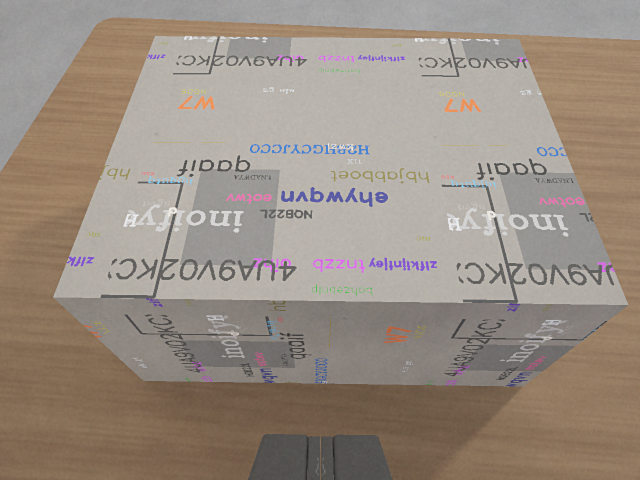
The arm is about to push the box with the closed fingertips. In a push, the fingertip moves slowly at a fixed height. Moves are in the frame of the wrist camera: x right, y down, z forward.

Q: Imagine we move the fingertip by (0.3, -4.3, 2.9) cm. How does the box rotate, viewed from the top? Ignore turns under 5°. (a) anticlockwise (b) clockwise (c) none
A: c

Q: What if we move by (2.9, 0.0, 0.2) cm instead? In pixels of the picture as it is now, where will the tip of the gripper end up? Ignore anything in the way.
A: (468, 462)

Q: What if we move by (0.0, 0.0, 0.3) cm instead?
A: (320, 459)

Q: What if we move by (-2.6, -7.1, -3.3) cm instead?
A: (102, 2)
